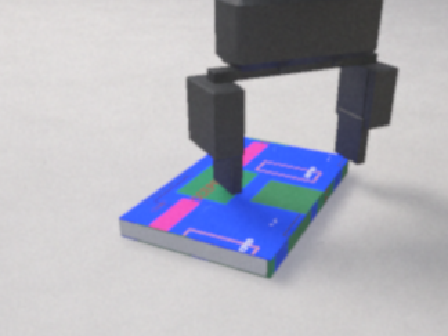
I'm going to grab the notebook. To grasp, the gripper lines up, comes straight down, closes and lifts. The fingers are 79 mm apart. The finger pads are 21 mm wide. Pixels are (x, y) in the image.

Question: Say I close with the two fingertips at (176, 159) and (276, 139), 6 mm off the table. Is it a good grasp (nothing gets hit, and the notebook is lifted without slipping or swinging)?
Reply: No
